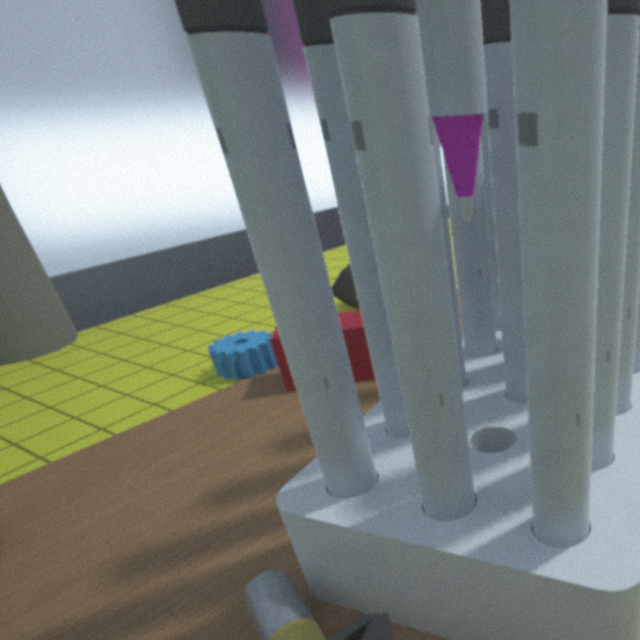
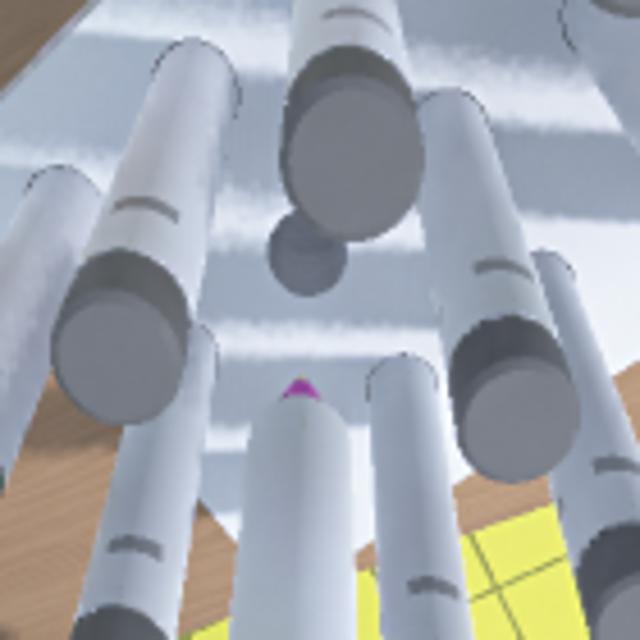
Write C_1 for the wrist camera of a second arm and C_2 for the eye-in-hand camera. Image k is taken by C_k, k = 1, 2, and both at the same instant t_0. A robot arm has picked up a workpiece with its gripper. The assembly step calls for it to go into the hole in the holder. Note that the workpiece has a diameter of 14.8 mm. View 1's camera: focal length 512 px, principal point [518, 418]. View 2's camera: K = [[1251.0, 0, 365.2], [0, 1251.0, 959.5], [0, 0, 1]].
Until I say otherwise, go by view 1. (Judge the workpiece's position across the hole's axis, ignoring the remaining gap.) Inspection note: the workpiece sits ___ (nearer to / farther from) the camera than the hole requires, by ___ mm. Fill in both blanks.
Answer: Farther from, 3.0 mm

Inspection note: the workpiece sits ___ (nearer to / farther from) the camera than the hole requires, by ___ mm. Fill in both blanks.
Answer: Farther from, 3.0 mm

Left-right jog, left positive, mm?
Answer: -1.6 mm

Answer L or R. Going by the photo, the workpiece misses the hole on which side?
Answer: L

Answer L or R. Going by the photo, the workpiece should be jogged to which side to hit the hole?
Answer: R
